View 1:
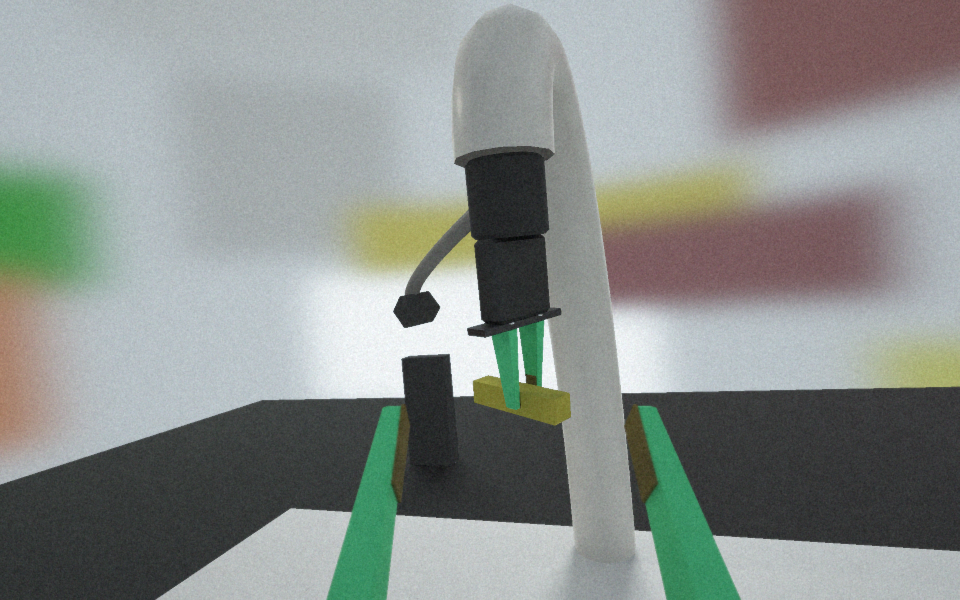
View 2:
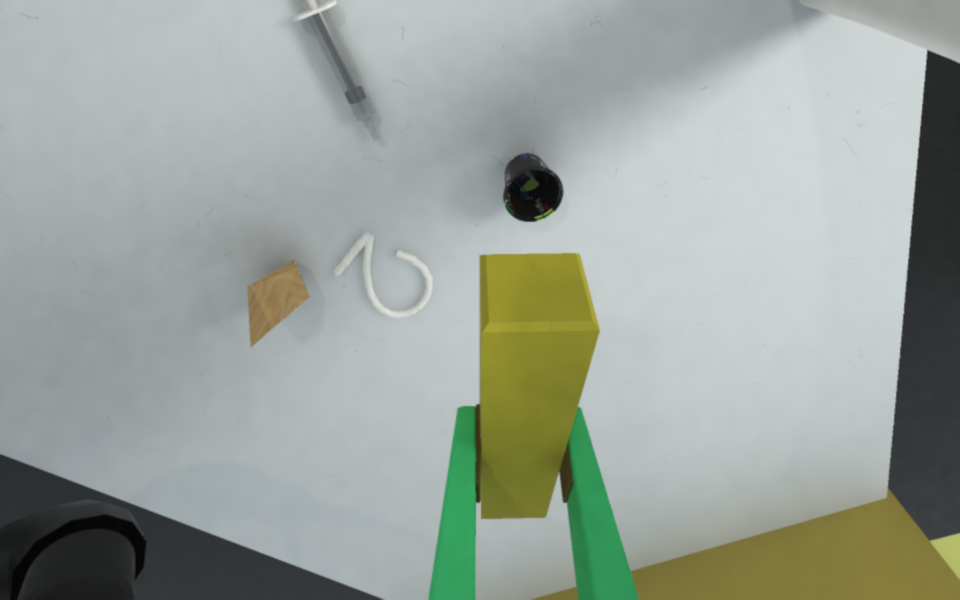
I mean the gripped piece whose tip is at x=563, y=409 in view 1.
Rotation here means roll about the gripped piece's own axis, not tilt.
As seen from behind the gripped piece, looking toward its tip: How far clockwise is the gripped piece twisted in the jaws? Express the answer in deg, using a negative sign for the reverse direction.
-1
